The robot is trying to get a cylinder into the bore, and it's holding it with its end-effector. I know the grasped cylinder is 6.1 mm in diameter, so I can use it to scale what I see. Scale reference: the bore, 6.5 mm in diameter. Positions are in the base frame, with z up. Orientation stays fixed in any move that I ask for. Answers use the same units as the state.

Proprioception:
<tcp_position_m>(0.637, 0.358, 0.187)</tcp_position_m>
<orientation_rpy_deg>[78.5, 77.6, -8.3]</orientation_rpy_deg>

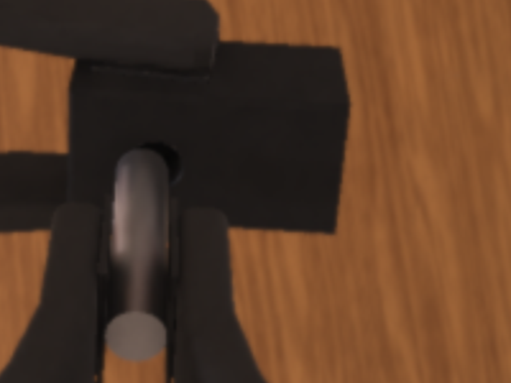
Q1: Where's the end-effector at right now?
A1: (0.637, 0.358, 0.187)

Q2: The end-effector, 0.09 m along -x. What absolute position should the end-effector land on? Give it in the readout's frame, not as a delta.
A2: (0.547, 0.358, 0.187)
